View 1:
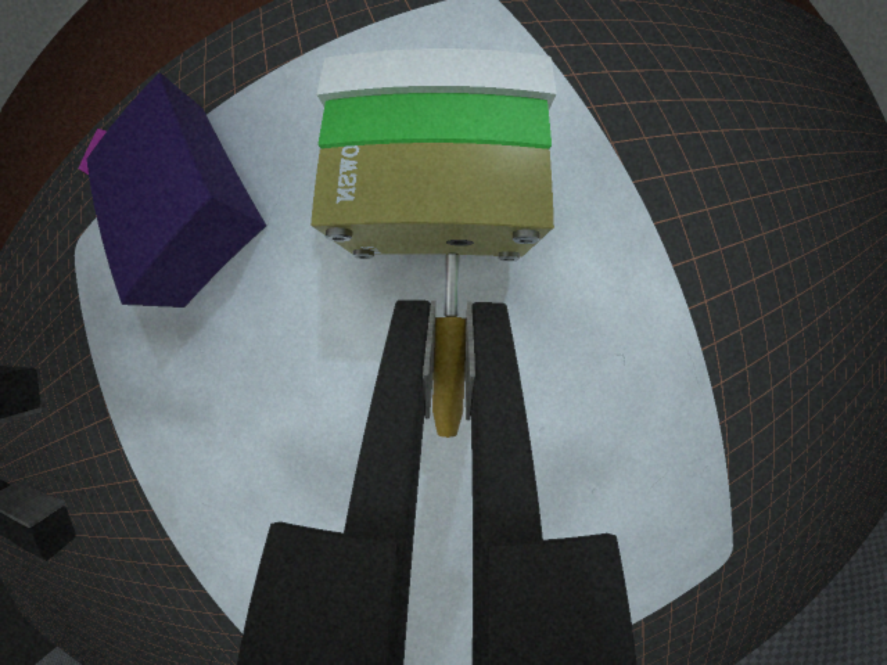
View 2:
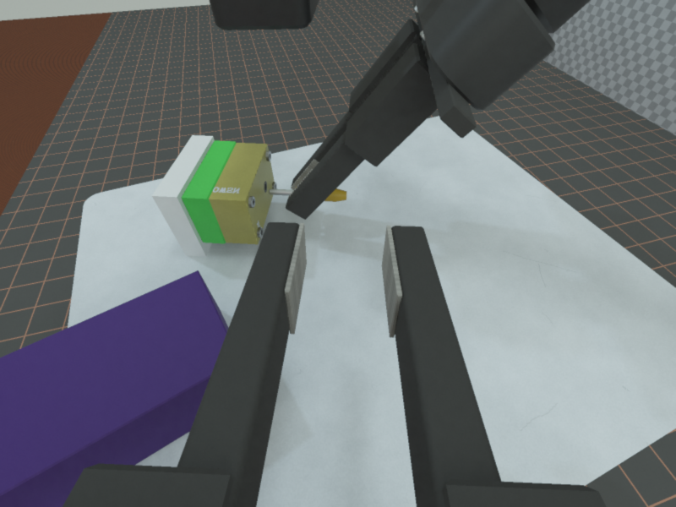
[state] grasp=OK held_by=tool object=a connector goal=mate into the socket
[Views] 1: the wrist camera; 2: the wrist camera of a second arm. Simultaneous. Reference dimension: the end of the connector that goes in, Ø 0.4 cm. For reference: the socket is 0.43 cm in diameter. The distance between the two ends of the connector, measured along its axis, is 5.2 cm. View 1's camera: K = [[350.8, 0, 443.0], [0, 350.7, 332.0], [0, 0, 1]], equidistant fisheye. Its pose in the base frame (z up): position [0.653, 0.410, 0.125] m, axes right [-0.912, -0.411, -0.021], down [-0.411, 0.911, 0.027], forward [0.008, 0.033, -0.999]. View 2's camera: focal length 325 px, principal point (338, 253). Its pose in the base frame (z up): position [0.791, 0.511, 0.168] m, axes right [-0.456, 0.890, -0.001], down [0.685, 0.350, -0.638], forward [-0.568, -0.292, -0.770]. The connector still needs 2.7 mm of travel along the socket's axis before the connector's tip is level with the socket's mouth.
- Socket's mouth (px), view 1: (459, 242)
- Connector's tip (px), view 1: (452, 253)
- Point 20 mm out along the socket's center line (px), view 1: (458, 315)
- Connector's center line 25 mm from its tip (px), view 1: (450, 342)
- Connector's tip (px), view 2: (269, 191)
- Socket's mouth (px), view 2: (265, 186)
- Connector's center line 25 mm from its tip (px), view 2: (306, 193)
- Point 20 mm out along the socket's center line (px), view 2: (295, 188)
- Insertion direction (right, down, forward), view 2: [-1.00, -0.06, 0.05]
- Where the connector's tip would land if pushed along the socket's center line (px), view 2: (265, 191)
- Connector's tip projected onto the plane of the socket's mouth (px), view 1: (452, 244)
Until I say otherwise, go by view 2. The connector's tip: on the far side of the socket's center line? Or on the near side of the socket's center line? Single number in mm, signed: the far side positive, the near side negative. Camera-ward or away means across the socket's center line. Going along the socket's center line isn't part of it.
0
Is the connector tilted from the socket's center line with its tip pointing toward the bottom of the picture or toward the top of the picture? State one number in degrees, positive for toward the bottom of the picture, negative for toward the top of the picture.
0
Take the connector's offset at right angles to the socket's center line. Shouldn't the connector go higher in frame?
Yes
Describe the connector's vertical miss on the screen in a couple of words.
Too far down
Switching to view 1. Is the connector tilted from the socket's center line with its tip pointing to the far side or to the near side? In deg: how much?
0°
